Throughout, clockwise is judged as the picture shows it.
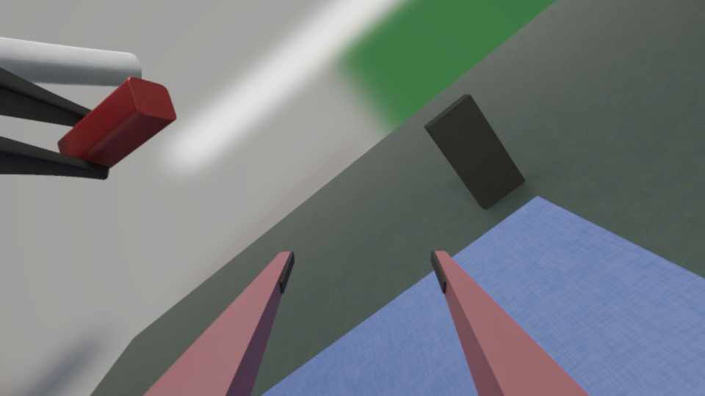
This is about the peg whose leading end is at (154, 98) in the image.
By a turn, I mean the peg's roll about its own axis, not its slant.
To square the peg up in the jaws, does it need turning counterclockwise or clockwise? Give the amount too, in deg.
Clockwise, 27 degrees
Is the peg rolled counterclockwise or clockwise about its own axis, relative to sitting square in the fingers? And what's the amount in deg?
Counterclockwise, 27 degrees
